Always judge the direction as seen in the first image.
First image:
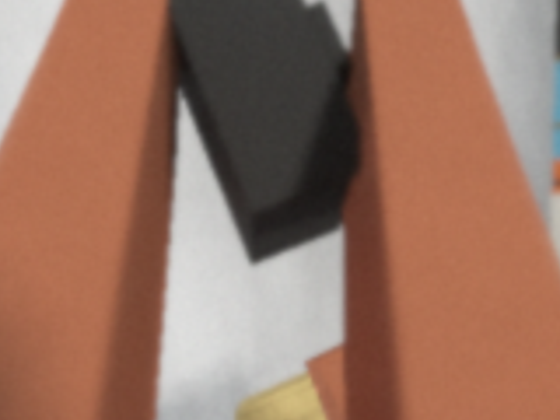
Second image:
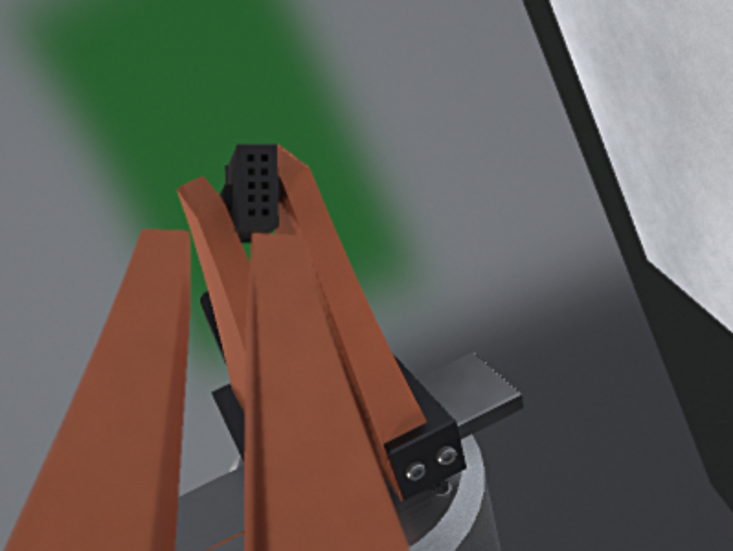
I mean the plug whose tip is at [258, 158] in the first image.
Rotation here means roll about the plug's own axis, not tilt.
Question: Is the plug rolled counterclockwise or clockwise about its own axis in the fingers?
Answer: counterclockwise
